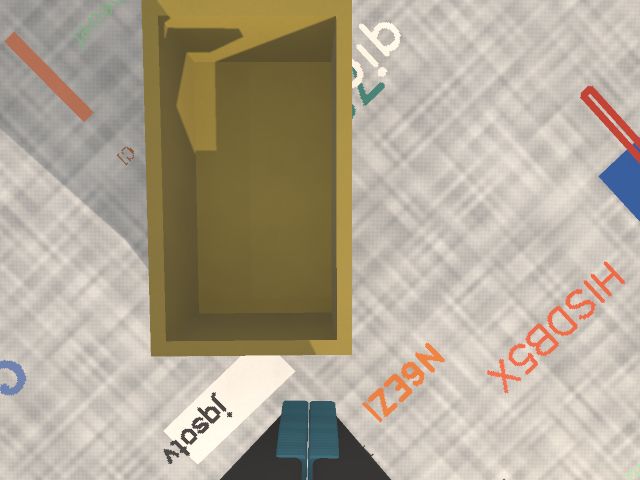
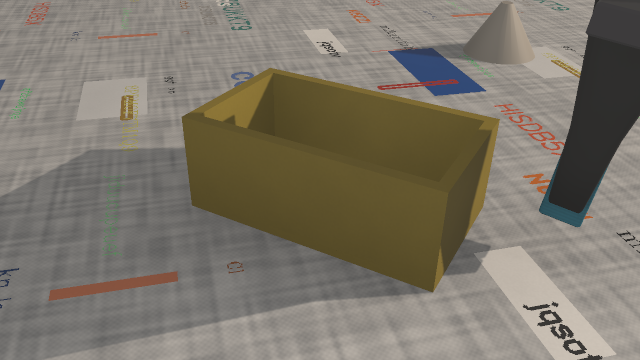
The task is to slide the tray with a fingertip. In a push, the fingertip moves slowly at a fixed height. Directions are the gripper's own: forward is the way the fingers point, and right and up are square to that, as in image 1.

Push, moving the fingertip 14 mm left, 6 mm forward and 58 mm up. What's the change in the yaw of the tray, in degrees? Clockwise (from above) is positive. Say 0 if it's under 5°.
0

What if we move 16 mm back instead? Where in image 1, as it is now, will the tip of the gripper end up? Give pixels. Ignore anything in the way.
[307, 451]

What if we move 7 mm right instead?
[331, 419]

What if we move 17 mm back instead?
[307, 454]
